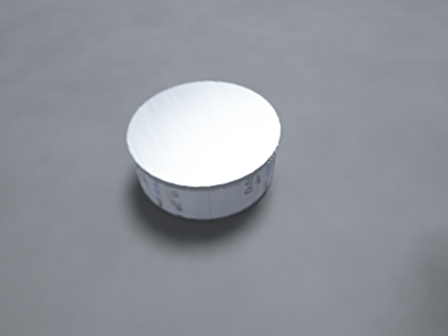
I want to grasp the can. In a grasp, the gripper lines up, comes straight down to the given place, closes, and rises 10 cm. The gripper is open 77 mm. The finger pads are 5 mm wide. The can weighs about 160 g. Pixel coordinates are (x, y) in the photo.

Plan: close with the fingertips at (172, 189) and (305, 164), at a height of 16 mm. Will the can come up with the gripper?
No
